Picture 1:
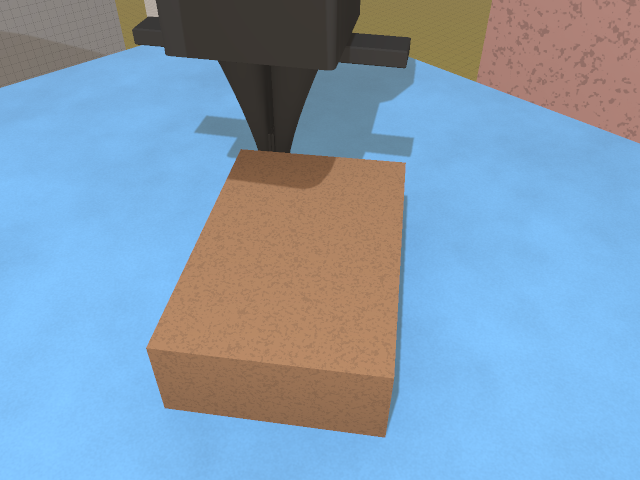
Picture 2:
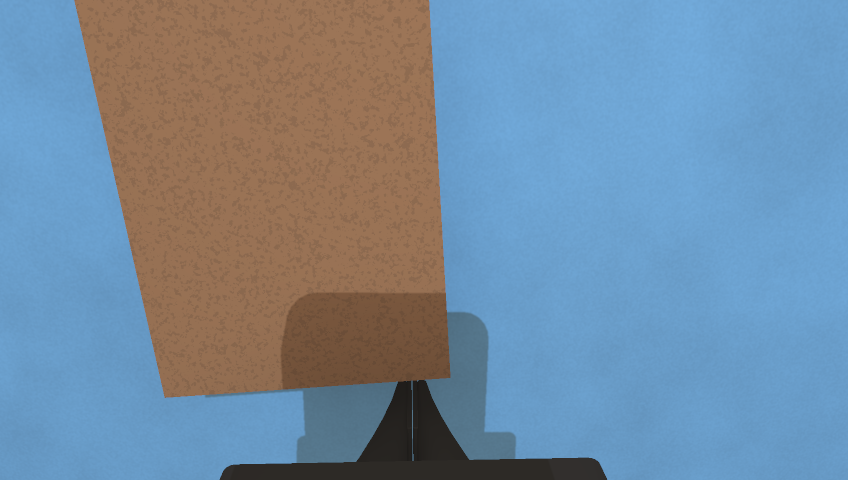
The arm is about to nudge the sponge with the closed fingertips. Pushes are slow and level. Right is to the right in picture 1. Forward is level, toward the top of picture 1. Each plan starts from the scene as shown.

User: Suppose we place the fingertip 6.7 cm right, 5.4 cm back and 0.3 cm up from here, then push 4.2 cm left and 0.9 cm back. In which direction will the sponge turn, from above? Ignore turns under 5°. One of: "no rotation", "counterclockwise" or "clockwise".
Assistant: no rotation

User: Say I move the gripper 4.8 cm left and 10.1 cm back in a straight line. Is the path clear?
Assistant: No.

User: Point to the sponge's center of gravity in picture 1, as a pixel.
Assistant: (300, 269)

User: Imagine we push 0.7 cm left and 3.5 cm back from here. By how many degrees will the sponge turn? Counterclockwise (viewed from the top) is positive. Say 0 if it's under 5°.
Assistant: 11

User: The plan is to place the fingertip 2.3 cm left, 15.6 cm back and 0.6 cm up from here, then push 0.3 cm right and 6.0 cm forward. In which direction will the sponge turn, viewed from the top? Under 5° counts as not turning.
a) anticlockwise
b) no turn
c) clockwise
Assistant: c

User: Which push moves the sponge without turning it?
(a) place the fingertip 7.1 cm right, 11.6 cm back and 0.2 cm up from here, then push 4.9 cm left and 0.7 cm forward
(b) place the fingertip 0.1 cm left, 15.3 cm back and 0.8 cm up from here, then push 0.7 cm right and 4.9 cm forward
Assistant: (b)
